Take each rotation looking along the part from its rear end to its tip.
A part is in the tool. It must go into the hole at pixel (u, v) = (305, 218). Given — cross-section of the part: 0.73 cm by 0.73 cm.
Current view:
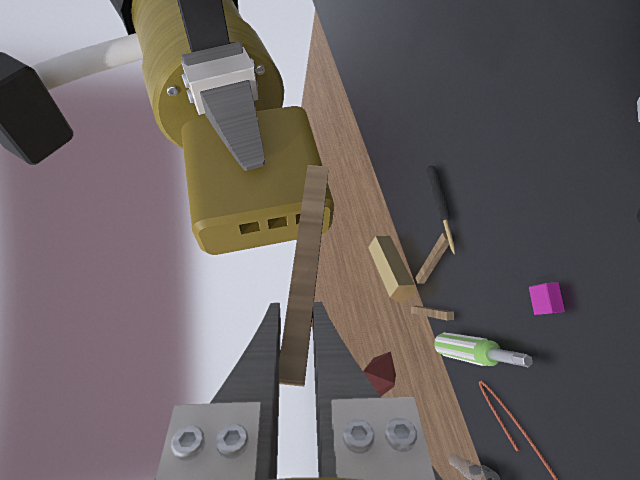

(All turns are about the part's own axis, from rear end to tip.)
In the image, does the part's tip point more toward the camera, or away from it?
Away

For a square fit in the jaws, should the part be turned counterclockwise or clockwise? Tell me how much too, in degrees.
0.7° clockwise
